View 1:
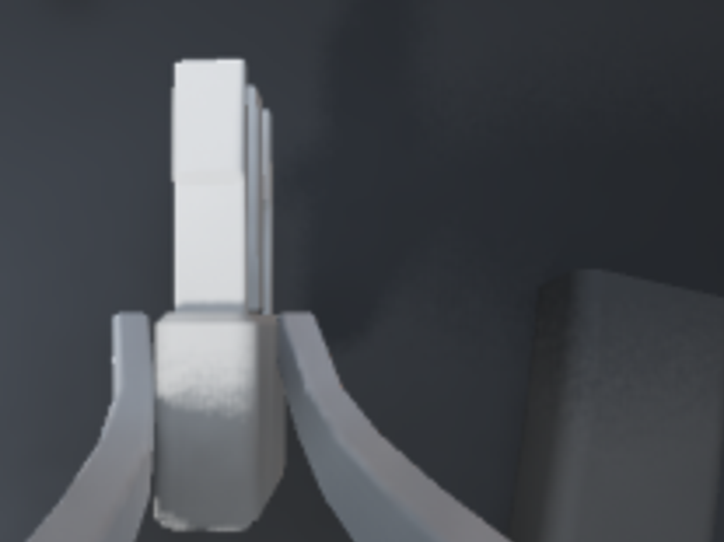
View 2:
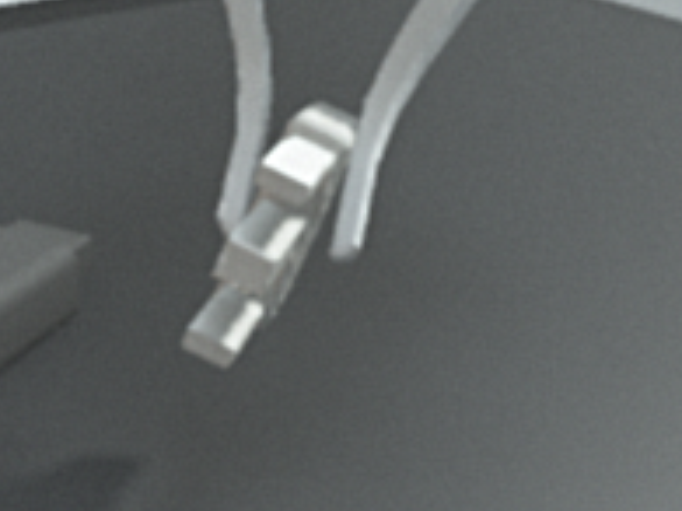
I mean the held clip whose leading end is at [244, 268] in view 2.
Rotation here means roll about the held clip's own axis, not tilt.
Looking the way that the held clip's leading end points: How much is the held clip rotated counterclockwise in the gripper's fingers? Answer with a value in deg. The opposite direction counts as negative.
15
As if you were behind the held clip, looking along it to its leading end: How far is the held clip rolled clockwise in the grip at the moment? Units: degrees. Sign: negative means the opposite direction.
-15
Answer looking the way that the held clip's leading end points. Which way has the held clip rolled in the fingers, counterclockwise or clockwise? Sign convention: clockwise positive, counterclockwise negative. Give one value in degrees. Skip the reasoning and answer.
-15
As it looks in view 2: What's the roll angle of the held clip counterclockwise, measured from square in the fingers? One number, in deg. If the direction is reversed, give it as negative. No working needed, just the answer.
-15
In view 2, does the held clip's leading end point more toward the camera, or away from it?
toward
